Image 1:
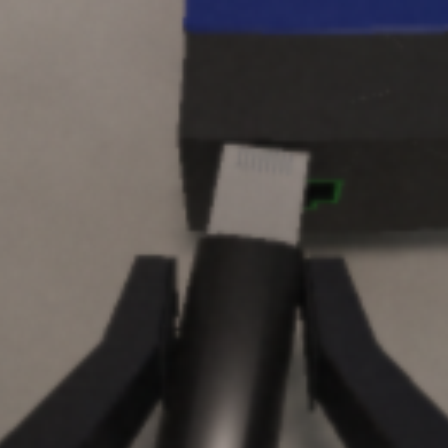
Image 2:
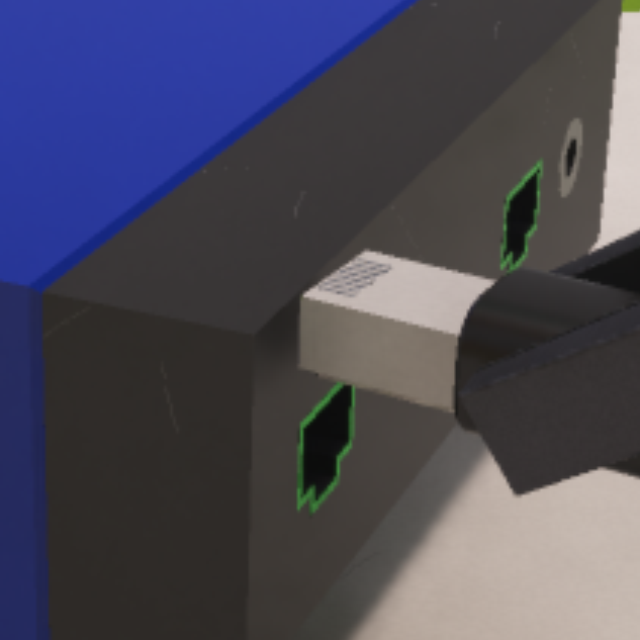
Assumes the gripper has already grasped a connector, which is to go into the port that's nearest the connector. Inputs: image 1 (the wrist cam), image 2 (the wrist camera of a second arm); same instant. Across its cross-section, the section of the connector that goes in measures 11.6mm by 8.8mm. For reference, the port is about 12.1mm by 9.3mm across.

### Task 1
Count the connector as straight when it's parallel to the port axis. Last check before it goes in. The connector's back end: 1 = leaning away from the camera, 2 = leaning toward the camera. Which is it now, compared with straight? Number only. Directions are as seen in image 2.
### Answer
2
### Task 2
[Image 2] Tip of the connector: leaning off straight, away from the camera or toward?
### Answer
Away
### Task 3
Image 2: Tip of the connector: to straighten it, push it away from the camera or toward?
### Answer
Toward
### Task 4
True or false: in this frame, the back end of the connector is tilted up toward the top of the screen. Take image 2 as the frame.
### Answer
False
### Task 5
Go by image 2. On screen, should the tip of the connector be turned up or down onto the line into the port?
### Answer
down
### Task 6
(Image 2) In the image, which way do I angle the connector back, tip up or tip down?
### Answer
Tip down
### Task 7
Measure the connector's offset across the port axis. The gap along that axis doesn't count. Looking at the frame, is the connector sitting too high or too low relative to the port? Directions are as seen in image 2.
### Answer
Too high
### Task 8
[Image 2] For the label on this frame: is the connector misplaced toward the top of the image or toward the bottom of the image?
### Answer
Top
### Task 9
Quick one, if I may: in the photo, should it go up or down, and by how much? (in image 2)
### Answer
Down, 11.1 mm
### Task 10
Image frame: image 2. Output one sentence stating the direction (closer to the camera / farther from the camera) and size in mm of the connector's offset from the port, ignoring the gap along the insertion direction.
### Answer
The connector is 11.6 mm closer to the camera.
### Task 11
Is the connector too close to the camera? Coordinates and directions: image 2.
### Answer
Yes.
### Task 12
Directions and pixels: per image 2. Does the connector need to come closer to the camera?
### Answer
No.
